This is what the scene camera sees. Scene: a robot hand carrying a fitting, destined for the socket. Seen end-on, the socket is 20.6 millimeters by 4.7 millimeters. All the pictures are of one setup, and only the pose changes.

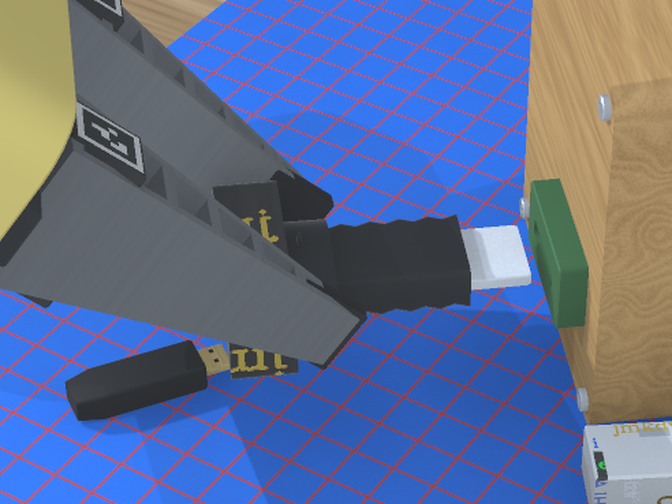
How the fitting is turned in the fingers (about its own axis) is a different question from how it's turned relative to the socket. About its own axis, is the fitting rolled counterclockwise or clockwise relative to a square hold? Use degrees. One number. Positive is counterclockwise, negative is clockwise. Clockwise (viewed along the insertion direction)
-9

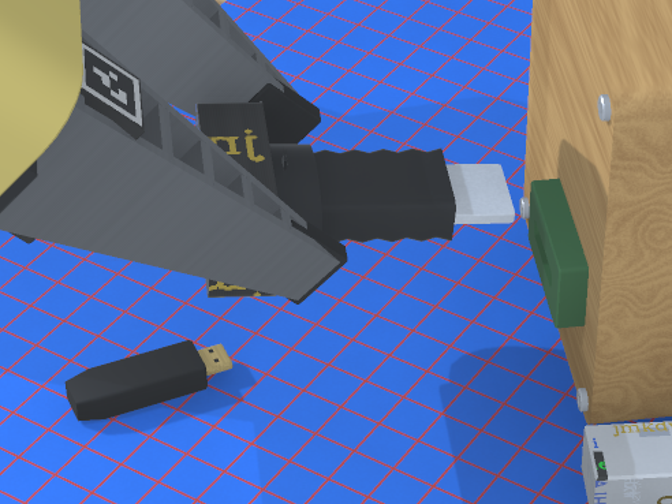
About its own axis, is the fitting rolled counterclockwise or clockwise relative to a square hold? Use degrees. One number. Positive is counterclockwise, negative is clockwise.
0

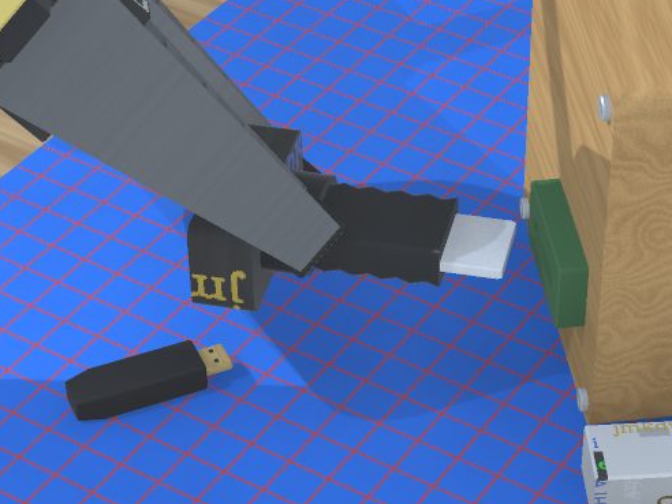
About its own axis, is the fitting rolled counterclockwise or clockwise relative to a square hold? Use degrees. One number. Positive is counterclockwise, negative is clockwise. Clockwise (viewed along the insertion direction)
-25
